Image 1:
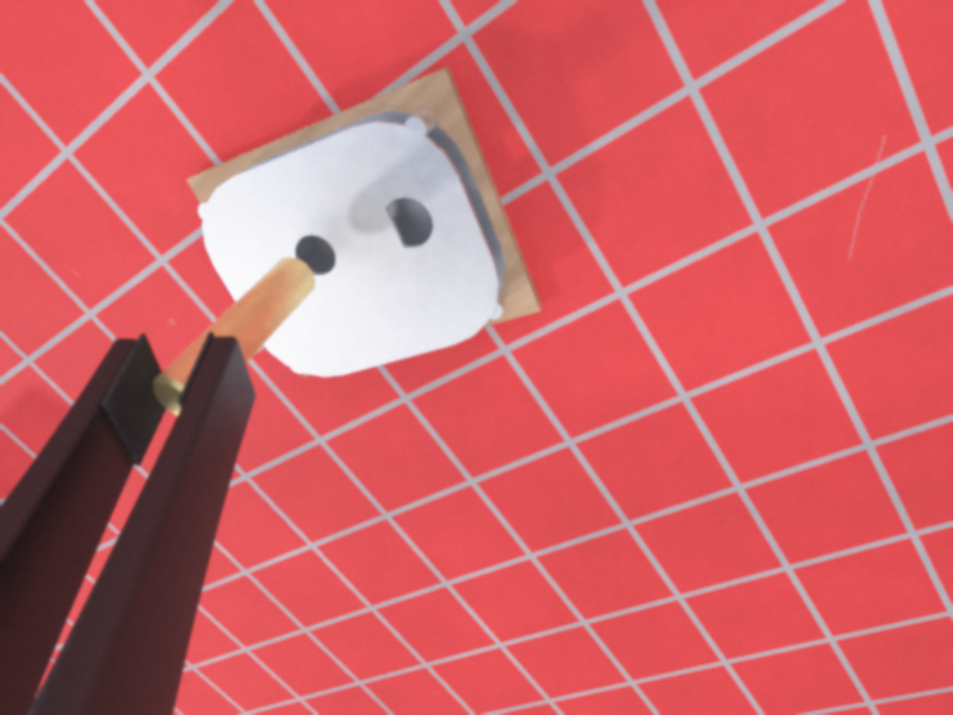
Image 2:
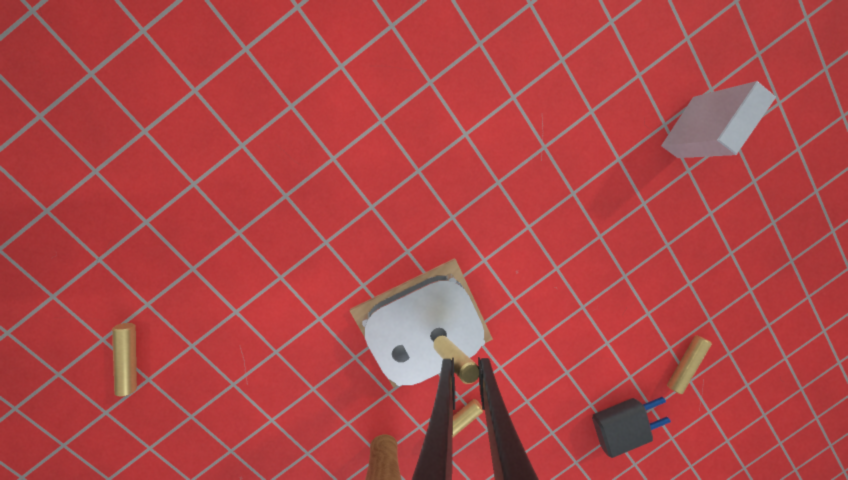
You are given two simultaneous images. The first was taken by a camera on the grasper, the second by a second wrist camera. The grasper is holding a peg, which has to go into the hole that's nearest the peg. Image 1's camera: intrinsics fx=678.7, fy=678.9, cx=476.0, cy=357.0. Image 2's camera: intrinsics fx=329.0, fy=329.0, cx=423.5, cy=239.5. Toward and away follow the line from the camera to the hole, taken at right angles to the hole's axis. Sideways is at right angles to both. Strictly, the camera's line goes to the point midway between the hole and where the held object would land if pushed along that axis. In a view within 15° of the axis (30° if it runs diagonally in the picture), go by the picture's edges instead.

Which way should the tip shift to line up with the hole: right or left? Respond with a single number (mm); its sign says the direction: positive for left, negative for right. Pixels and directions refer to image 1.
+0.1

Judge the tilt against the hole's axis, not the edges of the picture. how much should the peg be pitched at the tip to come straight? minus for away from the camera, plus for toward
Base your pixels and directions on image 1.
-14°

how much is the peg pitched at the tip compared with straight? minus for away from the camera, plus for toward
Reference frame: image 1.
+14°
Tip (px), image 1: (298, 273)
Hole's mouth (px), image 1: (315, 255)
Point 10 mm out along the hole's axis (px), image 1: (299, 271)
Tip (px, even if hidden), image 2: (441, 343)
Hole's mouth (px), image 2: (438, 335)
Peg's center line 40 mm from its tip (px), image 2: (466, 370)
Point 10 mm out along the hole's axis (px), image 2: (441, 343)
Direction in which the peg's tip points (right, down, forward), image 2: [-0.26, -0.01, 0.97]
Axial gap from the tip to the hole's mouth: 10.7 mm
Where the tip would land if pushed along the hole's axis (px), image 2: (438, 335)
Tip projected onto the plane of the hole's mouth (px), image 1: (315, 256)

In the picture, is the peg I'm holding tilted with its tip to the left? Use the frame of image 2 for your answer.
Yes
